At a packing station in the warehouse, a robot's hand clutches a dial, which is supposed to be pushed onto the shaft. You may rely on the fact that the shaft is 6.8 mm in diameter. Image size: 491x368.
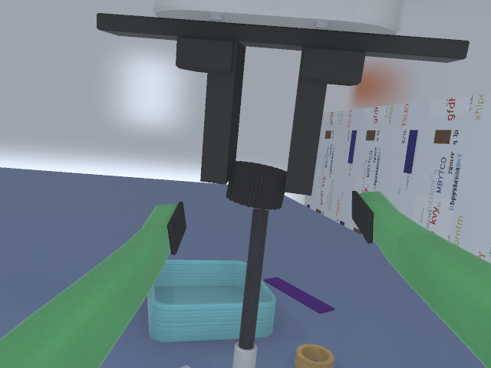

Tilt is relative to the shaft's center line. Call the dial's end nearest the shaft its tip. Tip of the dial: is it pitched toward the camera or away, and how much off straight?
Away, 4°
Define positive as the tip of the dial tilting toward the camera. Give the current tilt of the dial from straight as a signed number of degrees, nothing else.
-4
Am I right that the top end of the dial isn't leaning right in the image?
No
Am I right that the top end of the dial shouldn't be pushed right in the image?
Yes
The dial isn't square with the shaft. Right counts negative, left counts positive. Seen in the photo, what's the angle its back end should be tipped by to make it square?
6°
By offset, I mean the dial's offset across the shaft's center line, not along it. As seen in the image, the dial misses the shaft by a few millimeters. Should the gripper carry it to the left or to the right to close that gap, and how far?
To the right, 3 mm
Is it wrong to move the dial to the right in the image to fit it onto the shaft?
No
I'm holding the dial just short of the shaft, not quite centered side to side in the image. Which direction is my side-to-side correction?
Rightward.
